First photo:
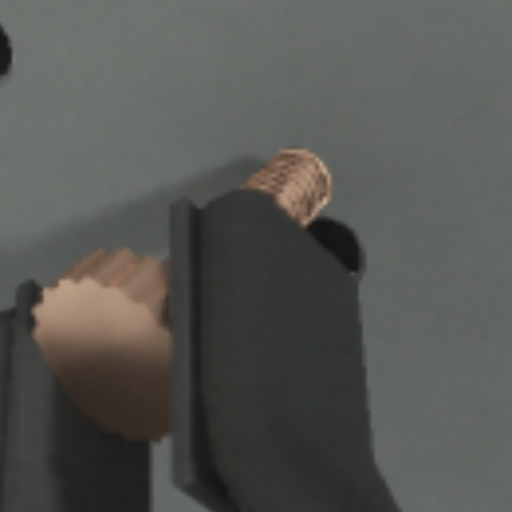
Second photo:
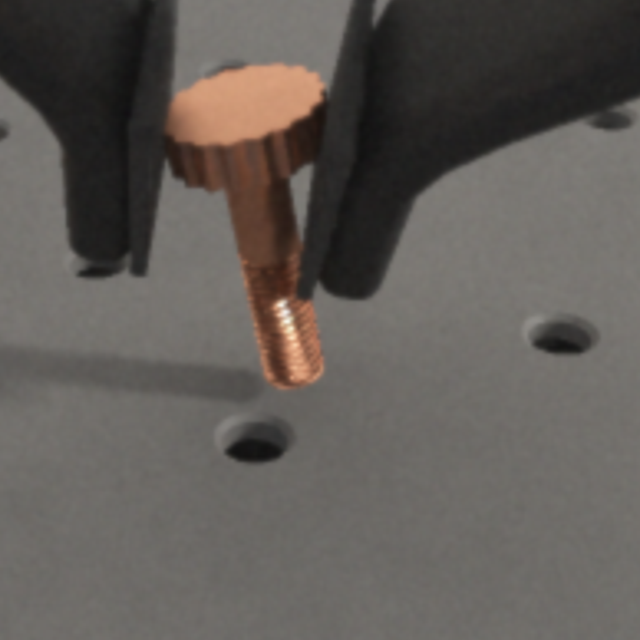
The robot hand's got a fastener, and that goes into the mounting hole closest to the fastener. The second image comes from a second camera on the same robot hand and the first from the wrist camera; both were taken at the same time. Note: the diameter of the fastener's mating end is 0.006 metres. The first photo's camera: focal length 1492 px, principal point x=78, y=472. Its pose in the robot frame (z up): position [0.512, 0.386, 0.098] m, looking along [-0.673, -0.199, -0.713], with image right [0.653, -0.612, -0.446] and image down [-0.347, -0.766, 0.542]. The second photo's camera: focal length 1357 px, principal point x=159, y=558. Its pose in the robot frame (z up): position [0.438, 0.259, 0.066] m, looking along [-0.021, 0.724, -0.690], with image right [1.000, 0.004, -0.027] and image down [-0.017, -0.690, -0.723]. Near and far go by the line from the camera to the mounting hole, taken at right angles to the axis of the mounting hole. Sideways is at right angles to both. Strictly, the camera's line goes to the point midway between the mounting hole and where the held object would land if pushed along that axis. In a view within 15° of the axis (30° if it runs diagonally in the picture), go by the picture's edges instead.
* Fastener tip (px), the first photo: x=302, y=178
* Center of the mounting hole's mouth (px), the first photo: x=322, y=256
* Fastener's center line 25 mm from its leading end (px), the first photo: x=136, y=338
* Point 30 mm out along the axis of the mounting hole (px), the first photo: x=188, y=435
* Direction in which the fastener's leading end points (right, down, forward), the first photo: [0.58, -0.59, 0.57]
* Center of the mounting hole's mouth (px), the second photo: x=254, y=437
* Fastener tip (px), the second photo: x=294, y=372
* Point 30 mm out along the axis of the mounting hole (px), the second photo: x=262, y=145
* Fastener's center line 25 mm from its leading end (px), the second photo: x=247, y=139
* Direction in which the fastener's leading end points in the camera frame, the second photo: [0.23, 0.72, 0.66]
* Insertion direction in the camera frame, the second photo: [0.03, 0.72, 0.69]
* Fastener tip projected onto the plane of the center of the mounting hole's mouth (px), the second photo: x=293, y=391
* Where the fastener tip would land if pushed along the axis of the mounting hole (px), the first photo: x=311, y=167
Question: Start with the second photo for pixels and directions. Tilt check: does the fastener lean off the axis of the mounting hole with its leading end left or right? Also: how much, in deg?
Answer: Right, 12°
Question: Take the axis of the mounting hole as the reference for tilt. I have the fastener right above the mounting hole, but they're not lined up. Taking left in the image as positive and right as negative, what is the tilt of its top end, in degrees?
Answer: 12°
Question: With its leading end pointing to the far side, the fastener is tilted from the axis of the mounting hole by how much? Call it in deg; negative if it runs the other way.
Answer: 0
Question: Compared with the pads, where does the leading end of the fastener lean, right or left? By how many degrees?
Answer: Right, 19°
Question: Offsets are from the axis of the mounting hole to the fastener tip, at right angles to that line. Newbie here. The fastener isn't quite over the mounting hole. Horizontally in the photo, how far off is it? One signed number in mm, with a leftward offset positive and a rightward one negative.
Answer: -4 mm
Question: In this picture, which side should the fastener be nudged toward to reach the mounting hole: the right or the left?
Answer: It should be nudged toward the left.
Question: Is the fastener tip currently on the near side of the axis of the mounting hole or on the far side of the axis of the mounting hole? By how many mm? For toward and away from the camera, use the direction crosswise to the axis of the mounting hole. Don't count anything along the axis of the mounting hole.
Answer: Far side, 7 mm
